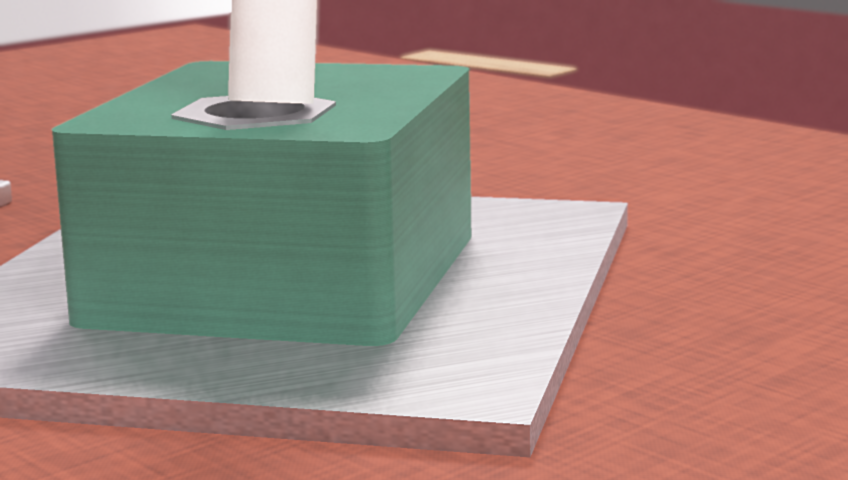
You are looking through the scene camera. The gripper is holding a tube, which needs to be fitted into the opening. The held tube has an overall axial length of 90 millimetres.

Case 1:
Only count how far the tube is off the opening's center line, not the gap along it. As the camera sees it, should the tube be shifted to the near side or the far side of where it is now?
the far side

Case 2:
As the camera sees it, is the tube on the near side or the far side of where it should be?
the near side

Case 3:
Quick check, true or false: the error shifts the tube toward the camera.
True

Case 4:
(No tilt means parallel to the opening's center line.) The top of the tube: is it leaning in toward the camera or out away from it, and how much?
Out away from the camera, 11 degrees

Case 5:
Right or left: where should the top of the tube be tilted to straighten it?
left

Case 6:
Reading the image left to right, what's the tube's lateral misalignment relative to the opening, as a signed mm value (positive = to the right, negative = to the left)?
+4.0 mm
